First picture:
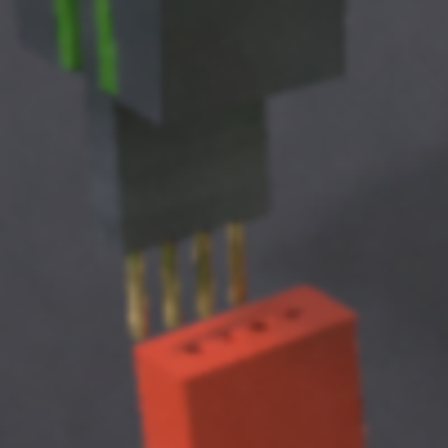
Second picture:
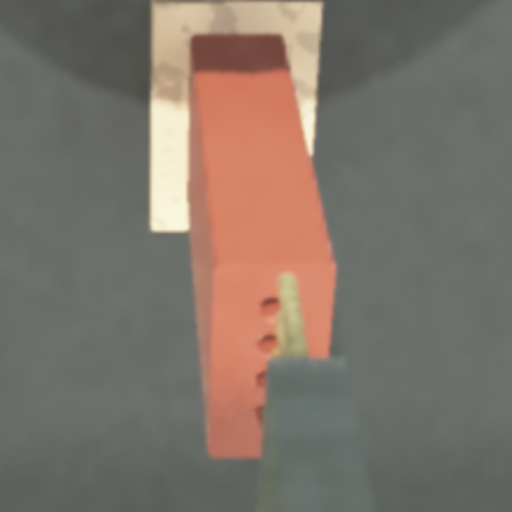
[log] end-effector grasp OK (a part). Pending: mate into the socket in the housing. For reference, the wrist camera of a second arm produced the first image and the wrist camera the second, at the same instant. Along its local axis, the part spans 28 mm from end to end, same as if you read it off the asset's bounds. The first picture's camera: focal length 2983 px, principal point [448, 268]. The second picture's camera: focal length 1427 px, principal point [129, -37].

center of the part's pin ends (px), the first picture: [189, 319]
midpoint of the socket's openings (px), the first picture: [245, 331]
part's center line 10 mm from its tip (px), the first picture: [181, 178]
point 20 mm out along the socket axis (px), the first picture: [218, 52]
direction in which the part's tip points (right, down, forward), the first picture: [0.02, 0.91, 0.41]
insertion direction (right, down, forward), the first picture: [0.06, 0.90, 0.44]
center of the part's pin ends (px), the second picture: [282, 336]
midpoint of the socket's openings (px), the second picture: [269, 364]
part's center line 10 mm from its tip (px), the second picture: [306, 498]
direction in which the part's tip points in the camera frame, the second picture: [-0.02, -0.51, 0.86]
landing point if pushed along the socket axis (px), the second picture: [277, 307]
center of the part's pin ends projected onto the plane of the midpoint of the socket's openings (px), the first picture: [192, 348]

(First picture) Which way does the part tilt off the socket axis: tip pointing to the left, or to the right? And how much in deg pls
left, 2°

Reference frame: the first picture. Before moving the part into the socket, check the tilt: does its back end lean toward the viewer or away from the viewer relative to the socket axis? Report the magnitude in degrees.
away, 1°

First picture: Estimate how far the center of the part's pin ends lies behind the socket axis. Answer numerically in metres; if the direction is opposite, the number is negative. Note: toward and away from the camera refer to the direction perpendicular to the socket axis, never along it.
-0.002

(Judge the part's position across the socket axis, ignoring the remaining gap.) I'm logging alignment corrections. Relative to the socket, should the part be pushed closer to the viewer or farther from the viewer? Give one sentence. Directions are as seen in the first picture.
It should be pushed farther from the viewer.
